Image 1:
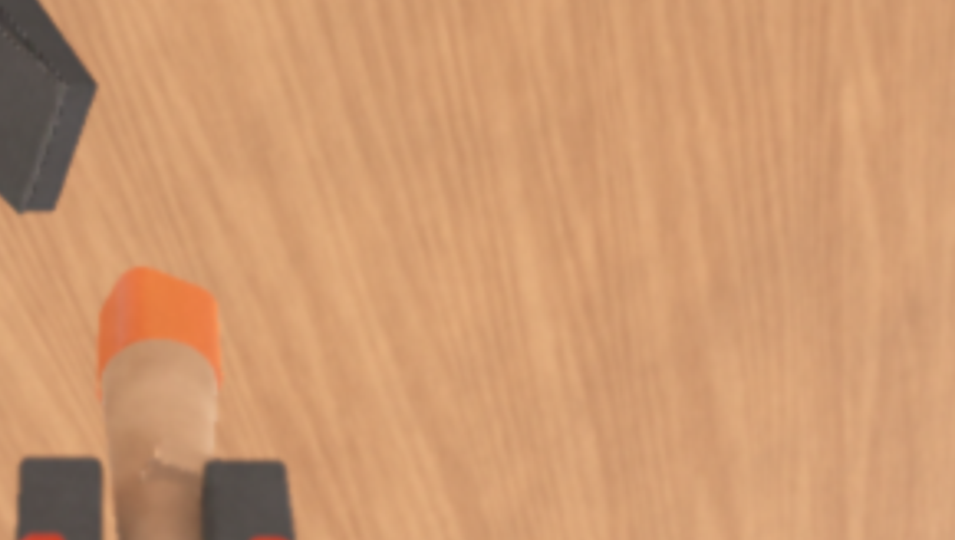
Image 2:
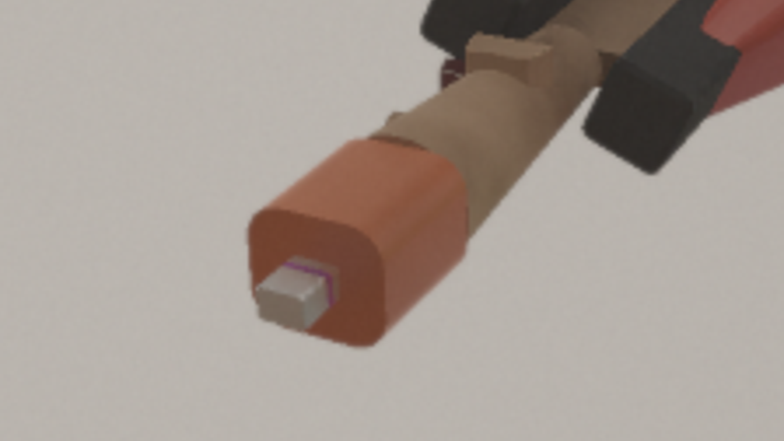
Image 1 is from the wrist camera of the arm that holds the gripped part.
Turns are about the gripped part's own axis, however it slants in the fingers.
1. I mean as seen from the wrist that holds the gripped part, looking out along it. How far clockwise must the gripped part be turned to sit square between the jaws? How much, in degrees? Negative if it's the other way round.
-23
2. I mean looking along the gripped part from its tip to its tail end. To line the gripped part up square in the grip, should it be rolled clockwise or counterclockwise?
Clockwise
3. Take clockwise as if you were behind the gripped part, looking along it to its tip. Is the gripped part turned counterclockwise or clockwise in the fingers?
Clockwise
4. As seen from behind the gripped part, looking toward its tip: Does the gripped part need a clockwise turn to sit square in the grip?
No
